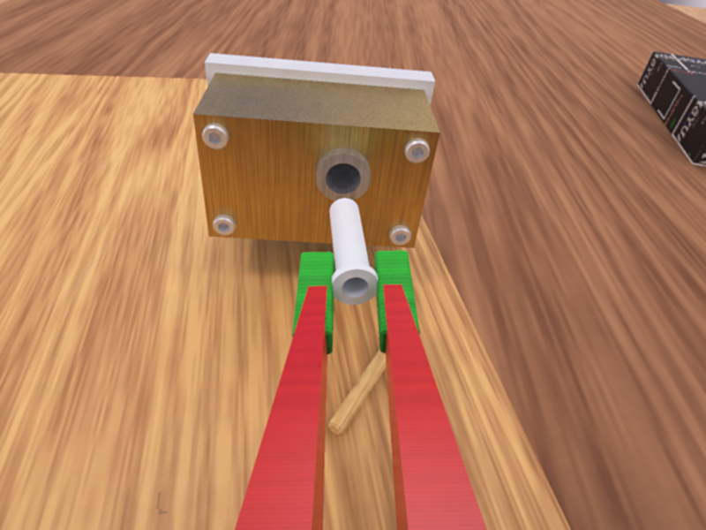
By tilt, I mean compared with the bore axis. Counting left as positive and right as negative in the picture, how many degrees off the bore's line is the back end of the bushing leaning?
-4°
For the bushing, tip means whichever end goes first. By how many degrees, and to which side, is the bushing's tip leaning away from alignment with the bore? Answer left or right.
4 degrees, left
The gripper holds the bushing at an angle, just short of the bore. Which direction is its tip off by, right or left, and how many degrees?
Left, 4 degrees
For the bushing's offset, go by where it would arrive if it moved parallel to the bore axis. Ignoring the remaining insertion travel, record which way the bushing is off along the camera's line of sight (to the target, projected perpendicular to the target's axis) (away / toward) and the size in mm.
Away, 3.6 mm
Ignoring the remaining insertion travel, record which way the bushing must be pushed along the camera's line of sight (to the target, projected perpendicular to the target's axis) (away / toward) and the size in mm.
Toward, 3.6 mm
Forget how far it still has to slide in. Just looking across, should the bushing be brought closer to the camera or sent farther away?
closer
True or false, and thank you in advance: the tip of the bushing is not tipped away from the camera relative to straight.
False
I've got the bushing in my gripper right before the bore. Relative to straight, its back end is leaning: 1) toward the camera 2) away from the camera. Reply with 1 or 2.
1
